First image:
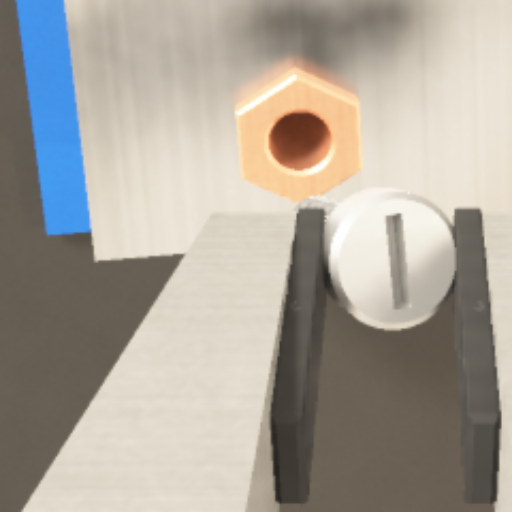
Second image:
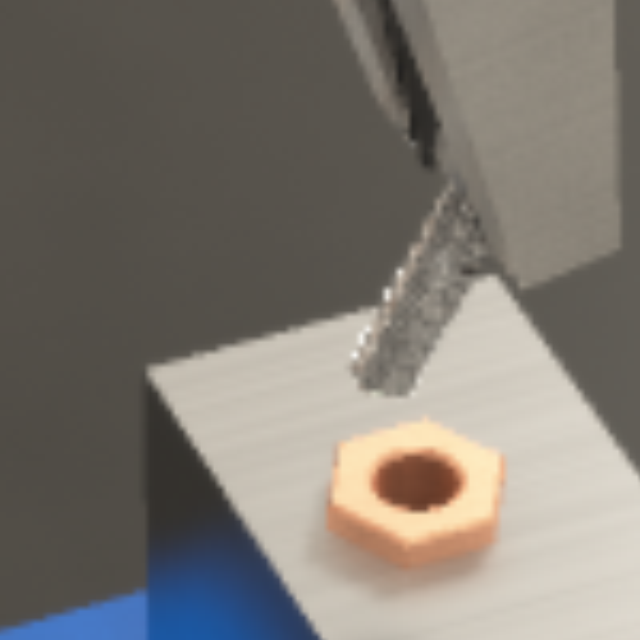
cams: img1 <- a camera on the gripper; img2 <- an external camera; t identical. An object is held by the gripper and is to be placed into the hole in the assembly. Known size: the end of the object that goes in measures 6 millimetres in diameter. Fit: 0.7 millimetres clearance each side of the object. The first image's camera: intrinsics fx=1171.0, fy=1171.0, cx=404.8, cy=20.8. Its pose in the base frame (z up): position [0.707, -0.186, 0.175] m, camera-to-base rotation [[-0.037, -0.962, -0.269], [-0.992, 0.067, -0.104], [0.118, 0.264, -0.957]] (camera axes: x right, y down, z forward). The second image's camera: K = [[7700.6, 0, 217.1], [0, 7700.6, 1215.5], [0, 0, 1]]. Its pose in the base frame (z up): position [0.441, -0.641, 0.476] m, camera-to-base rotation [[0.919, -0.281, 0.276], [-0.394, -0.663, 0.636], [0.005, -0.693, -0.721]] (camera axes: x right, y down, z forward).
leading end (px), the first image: (315, 222)
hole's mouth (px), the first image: (300, 142)
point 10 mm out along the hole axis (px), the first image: (303, 175)
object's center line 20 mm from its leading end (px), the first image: (364, 245)
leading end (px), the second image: (380, 377)
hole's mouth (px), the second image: (416, 478)
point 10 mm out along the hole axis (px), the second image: (419, 388)
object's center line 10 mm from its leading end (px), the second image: (425, 295)
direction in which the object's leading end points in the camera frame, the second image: [-0.36, 0.60, 0.71]
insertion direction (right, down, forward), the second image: [0.00, 0.69, 0.72]
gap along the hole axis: 13.4 mm
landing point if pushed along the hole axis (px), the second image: (377, 498)
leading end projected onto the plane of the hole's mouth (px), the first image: (310, 174)

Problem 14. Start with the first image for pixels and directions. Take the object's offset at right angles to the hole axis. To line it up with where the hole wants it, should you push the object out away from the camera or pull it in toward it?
Pull in

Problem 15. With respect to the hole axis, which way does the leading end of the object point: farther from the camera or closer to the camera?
farther

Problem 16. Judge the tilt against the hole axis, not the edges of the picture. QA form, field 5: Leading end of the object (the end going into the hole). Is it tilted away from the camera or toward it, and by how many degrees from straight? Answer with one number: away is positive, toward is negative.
18°

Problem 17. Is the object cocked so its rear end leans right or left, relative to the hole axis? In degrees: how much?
12° right

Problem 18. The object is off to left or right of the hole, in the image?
Right

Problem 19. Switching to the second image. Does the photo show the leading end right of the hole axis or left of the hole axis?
left

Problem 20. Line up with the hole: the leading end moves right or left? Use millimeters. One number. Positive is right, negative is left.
3.3
